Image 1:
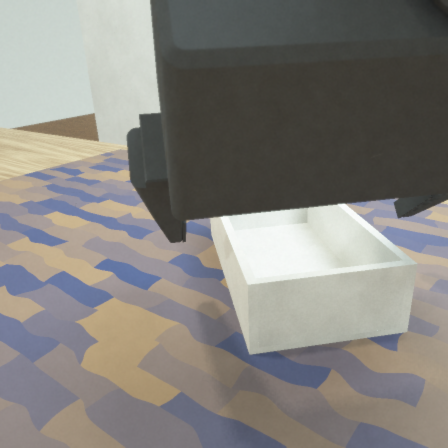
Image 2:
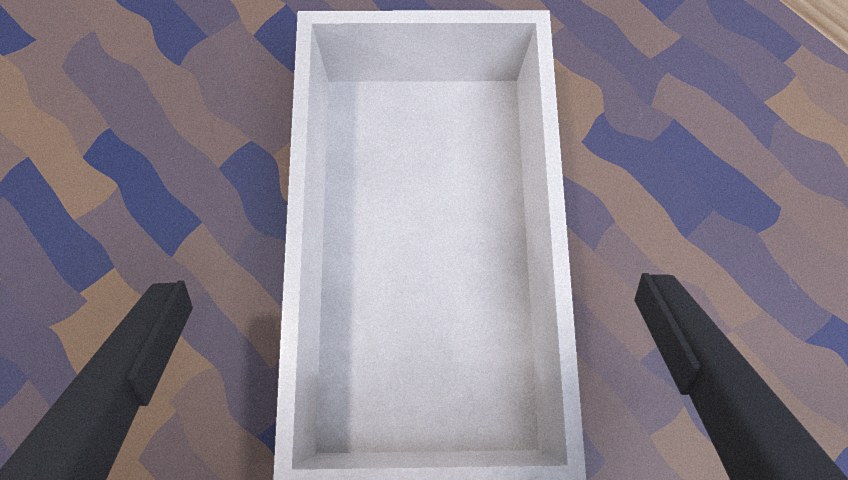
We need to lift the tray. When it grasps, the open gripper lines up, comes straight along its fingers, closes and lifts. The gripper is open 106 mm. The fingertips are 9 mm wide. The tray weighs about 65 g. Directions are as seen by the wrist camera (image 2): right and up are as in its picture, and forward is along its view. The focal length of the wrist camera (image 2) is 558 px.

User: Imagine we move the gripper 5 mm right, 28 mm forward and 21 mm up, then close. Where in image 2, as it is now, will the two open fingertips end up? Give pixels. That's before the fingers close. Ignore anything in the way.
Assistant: (249, 209) and (619, 203)

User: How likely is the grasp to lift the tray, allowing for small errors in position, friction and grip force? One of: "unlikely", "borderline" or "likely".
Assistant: likely

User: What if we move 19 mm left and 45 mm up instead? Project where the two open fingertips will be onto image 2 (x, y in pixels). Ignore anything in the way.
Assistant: (107, 100) and (556, 95)
